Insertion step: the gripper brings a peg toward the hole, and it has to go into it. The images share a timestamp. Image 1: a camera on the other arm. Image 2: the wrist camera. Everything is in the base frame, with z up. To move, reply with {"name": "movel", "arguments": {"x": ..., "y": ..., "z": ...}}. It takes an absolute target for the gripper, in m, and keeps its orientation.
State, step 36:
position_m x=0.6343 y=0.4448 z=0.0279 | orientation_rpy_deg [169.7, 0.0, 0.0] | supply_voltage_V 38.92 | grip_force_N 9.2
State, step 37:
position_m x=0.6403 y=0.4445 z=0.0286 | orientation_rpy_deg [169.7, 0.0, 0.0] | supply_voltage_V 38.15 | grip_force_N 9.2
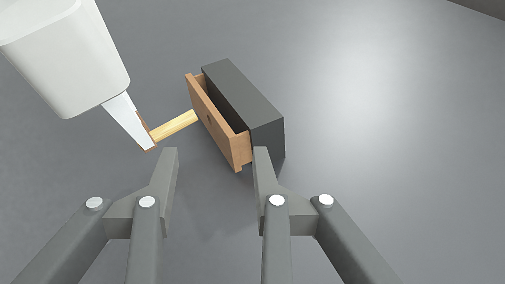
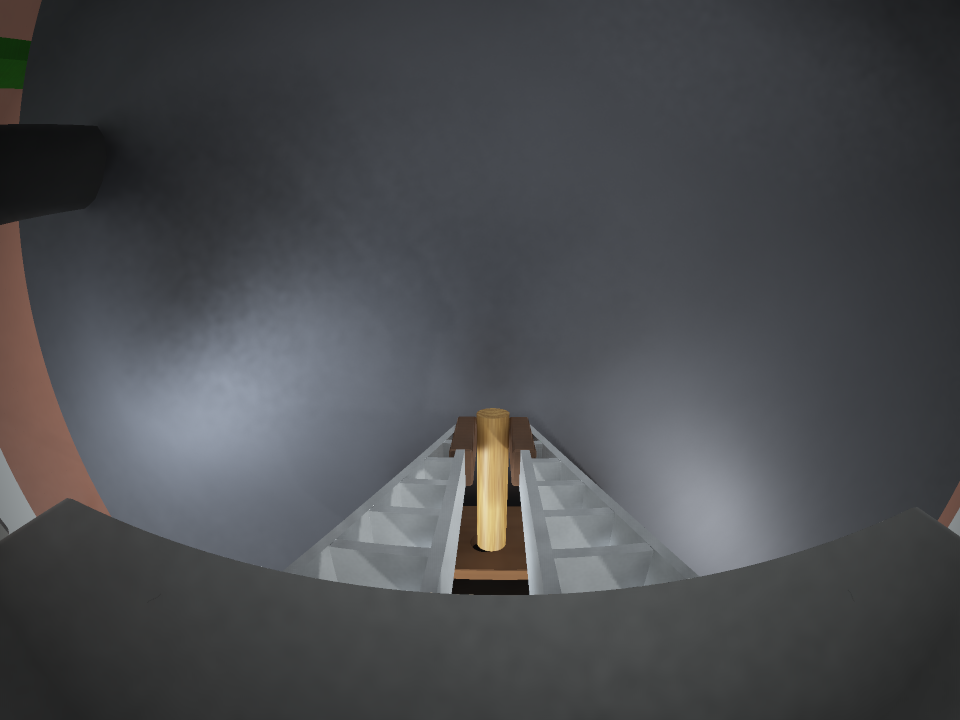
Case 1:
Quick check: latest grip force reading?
9.2 N
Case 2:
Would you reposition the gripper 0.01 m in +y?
{"name": "movel", "arguments": {"x": 0.6403, "y": 0.4545, "z": 0.0286}}
